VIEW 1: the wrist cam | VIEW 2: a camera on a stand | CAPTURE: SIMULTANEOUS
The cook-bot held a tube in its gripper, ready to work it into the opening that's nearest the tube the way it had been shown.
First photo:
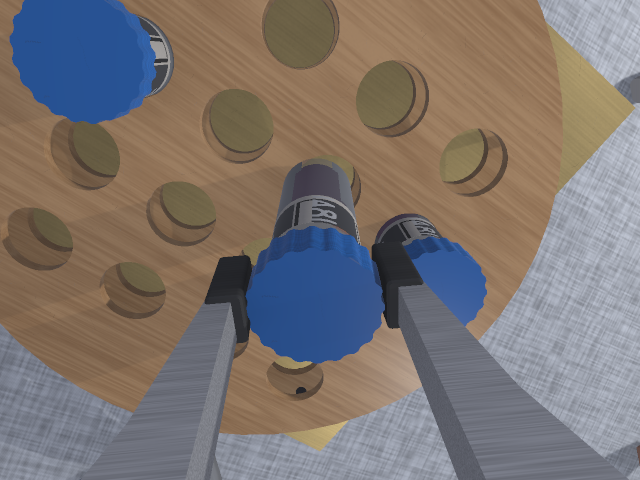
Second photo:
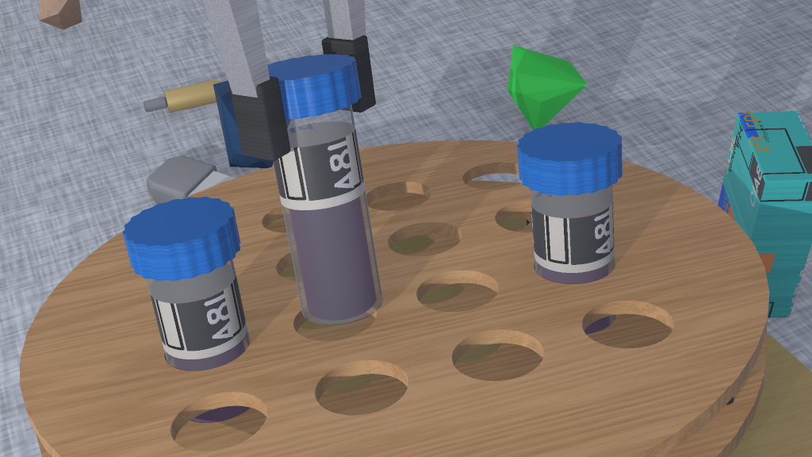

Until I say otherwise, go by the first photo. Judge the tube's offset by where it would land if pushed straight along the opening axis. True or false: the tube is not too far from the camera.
True

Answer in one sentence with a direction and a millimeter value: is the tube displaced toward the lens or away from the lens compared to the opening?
It is displaced 1 mm toward the lens.

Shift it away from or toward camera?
Away

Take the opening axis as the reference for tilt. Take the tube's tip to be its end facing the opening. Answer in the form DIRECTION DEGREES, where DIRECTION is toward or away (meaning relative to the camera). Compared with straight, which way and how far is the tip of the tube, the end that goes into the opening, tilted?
toward 4.0

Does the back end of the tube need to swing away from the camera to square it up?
No

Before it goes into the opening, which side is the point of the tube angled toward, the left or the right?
It's angled toward the right.

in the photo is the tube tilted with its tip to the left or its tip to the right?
right

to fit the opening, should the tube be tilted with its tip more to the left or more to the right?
left

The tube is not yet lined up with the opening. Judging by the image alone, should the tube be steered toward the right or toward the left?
Toward the right

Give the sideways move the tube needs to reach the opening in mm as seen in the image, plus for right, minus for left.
+4 mm

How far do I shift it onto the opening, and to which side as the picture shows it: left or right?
4 mm to the right
